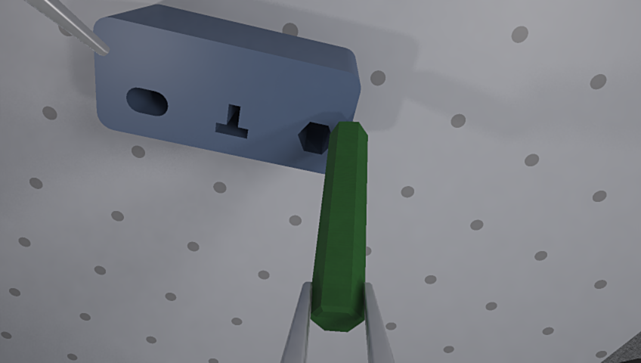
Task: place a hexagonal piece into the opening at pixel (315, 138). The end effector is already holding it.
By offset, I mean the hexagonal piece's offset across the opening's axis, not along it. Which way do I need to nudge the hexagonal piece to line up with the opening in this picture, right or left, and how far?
Left, 15 mm
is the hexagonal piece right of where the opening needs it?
yes
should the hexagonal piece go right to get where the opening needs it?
no
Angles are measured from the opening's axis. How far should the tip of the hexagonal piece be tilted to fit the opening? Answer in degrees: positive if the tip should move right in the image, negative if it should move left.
-3°
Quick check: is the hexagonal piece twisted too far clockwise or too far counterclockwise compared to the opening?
counterclockwise
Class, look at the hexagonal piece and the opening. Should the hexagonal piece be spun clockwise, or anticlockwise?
clockwise
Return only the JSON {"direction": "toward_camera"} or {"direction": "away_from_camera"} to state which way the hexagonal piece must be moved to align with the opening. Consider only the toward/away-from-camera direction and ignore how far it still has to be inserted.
{"direction": "away_from_camera"}
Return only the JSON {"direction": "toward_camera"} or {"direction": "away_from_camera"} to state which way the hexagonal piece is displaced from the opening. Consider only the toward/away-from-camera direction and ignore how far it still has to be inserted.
{"direction": "toward_camera"}
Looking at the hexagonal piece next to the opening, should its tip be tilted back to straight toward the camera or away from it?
Its tip should be tilted back away from the camera.
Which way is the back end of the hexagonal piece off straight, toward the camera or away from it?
Away from the camera, by 17°.
